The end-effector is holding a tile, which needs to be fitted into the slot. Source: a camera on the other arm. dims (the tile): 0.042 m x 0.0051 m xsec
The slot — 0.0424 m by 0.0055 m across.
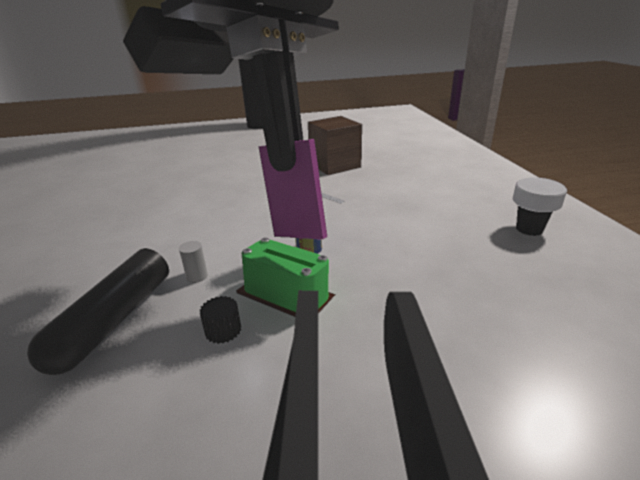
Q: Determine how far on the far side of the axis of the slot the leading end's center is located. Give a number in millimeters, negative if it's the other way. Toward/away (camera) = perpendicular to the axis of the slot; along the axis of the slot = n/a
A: -6.2

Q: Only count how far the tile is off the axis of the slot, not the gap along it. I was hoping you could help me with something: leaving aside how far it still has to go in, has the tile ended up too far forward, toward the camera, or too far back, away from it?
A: forward

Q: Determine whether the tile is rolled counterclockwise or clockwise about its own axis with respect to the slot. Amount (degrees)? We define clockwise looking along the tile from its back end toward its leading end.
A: clockwise, 3°

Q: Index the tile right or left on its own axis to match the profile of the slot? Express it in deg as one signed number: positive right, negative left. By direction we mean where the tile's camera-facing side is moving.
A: 3

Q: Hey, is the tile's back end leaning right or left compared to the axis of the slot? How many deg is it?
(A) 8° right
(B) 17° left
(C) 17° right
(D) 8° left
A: D

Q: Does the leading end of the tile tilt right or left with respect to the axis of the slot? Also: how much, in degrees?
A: right, 8°

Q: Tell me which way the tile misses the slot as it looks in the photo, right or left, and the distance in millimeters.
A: Right, 8.2 millimeters

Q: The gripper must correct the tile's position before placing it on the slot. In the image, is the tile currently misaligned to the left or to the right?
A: To the right

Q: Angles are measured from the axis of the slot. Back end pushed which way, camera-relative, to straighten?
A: Toward the camera.

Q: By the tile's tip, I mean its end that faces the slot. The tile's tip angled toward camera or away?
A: toward
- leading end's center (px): [299, 237]
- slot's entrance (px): [288, 257]
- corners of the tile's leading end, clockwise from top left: [274, 236], [278, 234], [327, 237], [323, 239]
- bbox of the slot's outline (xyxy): [262, 248, 316, 267]
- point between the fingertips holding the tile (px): [289, 169]
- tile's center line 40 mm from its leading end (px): [290, 177]
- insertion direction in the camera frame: [-0.01, 0.89, 0.46]
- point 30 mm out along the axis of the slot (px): [287, 218]
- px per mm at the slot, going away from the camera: 0.7
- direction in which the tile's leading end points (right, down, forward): [0.14, 0.96, 0.26]
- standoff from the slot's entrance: 18.9 mm
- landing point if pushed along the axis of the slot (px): [300, 261]
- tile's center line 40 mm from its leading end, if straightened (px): [298, 179]
